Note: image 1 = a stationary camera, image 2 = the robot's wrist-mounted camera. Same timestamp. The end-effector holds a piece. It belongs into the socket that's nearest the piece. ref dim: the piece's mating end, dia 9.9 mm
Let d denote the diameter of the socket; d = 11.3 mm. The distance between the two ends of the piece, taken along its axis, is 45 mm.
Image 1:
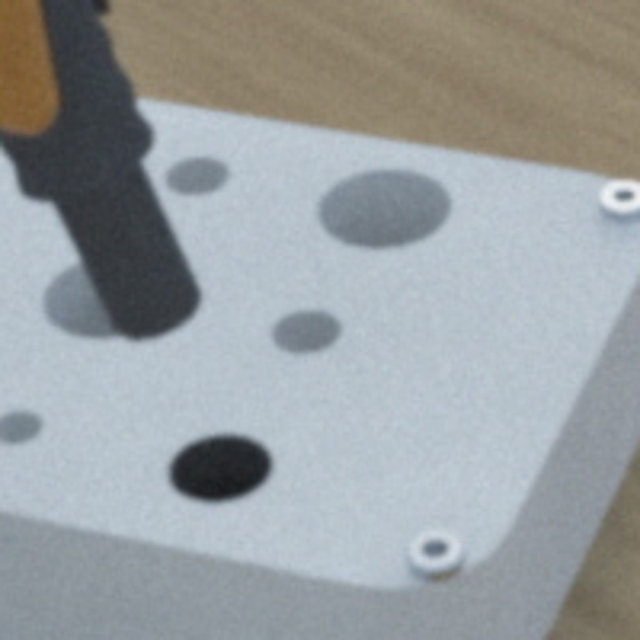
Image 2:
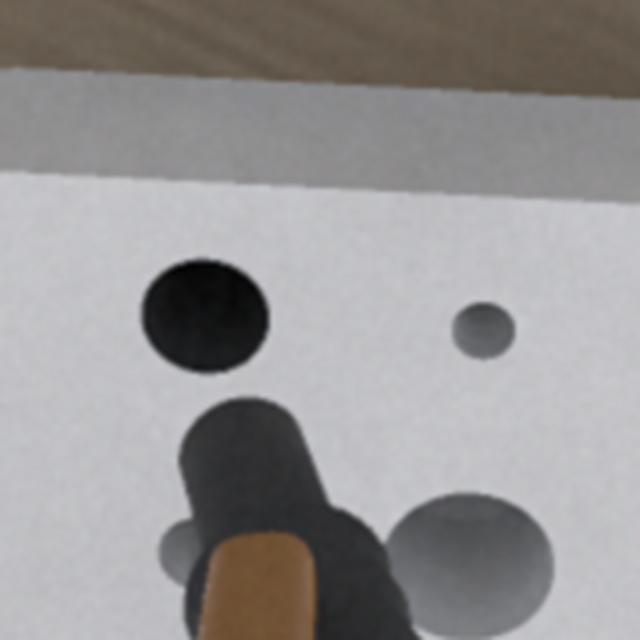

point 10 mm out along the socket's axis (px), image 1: (209, 396)
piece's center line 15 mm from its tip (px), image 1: (103, 194)
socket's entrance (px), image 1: (220, 468)
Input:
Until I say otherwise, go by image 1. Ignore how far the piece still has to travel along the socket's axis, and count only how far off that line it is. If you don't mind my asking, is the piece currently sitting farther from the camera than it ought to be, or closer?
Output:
farther
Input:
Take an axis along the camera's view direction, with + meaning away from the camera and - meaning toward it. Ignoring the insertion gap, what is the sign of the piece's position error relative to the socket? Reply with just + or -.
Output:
+
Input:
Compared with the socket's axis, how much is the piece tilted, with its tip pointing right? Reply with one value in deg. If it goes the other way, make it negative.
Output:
14
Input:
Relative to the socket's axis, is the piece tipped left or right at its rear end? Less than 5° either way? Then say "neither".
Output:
left
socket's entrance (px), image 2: (205, 317)
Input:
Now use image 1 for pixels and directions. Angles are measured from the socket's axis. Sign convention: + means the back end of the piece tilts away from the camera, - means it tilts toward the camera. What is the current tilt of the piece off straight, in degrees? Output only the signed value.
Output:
+7
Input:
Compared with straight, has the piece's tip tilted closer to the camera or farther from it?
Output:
Closer to the camera.
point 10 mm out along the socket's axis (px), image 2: (191, 375)
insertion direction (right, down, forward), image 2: [0.01, -0.33, 0.94]
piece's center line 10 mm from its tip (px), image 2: (264, 520)
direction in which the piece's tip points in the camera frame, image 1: [0.29, 0.76, 0.58]
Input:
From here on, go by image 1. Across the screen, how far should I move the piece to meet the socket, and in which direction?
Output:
3.7 mm to the right
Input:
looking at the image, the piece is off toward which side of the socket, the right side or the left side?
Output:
the left side
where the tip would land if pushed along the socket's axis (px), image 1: (182, 453)
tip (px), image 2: (240, 450)
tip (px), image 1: (159, 313)
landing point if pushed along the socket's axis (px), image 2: (262, 331)
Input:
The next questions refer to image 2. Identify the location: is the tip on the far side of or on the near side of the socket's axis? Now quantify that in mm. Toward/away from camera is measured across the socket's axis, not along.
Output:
0.3 mm to the far side
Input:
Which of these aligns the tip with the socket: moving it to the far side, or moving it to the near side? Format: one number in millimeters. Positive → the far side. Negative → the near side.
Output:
-0.3
